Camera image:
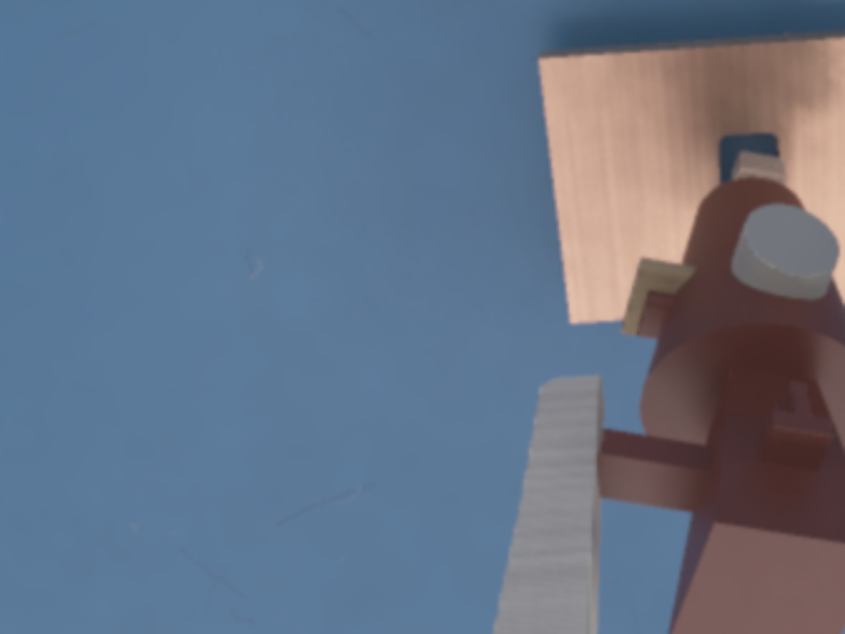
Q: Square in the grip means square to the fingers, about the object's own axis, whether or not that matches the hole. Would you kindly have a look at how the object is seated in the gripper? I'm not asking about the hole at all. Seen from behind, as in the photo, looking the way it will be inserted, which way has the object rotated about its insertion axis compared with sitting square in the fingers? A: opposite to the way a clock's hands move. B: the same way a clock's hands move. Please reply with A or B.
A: B
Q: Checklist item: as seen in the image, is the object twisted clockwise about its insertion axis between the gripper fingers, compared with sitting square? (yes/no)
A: Yes
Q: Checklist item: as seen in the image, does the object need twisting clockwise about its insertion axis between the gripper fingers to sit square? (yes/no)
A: No
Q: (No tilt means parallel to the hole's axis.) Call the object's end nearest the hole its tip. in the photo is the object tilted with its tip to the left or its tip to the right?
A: right
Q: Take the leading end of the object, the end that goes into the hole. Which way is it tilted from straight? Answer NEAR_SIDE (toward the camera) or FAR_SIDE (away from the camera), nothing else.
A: NEAR_SIDE
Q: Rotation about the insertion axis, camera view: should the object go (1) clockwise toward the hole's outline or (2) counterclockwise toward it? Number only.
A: 2
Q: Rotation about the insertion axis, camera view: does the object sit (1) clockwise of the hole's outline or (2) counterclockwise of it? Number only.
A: 1
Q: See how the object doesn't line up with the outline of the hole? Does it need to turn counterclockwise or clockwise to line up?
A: counterclockwise
